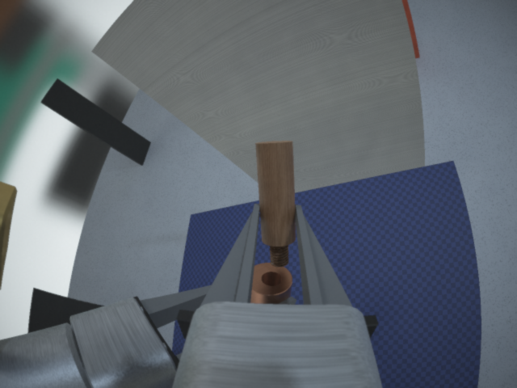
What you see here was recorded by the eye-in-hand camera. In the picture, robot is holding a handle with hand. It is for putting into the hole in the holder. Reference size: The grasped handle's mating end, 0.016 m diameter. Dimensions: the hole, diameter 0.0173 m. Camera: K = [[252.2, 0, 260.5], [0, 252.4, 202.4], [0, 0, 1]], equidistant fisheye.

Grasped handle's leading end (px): (279, 262)
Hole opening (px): (271, 278)
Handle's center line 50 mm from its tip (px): (277, 206)
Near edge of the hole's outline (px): (270, 286)
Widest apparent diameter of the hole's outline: 21 px
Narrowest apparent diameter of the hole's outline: 14 px
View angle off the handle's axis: 60°
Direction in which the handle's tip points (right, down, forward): [0.06, 0.96, 0.28]
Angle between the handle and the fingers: 101°
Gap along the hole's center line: 9 mm
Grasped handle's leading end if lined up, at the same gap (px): (272, 270)
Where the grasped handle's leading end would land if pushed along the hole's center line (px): (279, 270)

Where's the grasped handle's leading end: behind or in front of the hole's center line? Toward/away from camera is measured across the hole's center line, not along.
Behind

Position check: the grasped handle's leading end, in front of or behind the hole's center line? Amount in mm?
Behind, 11 mm

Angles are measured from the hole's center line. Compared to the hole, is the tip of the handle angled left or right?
Right.

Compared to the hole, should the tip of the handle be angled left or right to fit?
Left.

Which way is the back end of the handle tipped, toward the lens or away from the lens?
Away from the lens
